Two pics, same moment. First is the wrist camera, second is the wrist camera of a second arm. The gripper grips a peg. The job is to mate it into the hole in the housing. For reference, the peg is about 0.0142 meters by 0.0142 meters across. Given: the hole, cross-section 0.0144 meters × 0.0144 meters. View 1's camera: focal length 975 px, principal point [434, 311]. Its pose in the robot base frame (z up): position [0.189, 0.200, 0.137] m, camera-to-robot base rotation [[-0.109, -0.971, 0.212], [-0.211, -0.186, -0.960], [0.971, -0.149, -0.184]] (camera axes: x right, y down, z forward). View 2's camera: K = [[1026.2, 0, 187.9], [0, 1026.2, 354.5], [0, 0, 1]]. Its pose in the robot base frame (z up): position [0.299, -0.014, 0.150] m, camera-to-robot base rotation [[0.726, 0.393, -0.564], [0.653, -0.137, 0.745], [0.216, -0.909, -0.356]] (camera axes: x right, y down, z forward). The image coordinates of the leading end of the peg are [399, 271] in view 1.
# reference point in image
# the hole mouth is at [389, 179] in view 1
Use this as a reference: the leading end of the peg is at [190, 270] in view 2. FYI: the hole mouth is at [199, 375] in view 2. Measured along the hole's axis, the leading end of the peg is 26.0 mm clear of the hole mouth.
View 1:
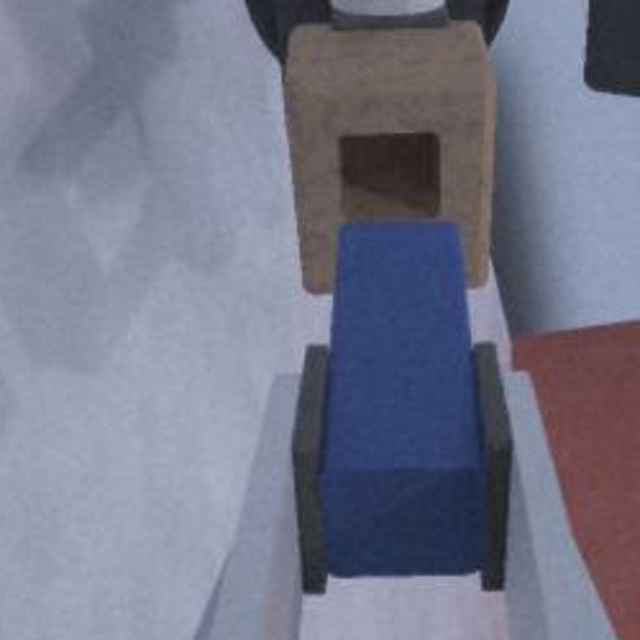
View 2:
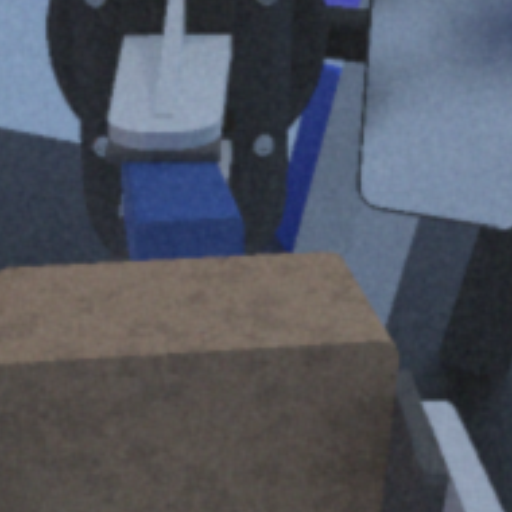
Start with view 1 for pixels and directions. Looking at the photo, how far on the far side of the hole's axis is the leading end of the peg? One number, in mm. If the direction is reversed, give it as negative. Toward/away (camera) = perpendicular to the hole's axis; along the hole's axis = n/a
-2.1
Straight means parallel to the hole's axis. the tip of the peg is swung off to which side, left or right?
right
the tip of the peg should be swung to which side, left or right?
left
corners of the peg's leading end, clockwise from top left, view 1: [337, 221], [460, 220], [457, 317], [343, 319]
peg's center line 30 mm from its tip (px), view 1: [402, 449]
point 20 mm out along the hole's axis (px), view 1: [395, 258]
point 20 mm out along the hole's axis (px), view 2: [179, 294]
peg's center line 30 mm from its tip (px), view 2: [169, 194]
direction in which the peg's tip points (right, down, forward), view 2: [0.11, 0.47, -0.87]
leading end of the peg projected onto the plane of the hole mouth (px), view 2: [219, 371]
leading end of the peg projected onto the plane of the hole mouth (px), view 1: [392, 165]
